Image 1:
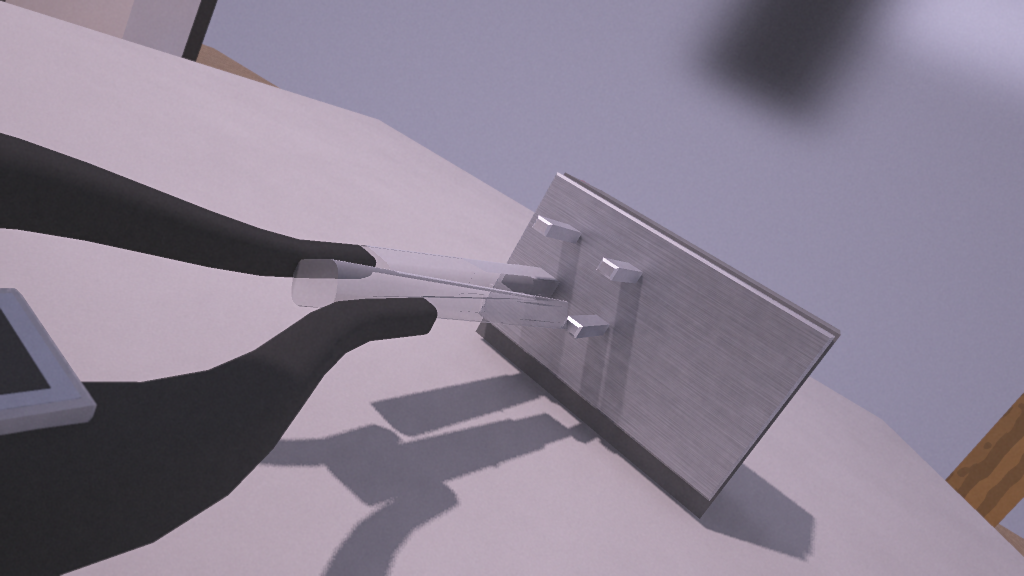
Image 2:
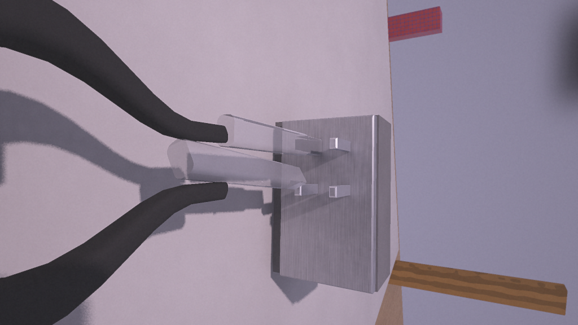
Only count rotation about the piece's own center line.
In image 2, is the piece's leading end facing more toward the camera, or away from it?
Away

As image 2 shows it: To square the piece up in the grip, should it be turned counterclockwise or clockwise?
Clockwise
